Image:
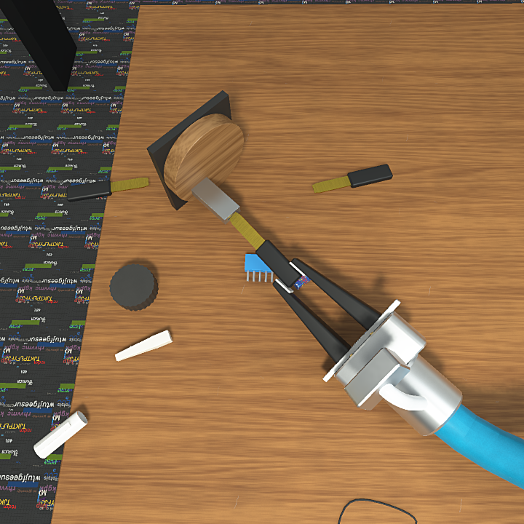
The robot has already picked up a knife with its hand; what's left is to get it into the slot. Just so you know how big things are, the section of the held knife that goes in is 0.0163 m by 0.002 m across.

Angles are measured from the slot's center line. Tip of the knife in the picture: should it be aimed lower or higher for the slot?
lower
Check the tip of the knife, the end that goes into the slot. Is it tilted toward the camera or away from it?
Toward the camera
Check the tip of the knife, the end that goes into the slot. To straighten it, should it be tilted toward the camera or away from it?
Away from it
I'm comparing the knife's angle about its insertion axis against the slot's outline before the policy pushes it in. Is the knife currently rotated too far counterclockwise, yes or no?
Yes.
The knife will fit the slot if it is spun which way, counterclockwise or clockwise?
clockwise
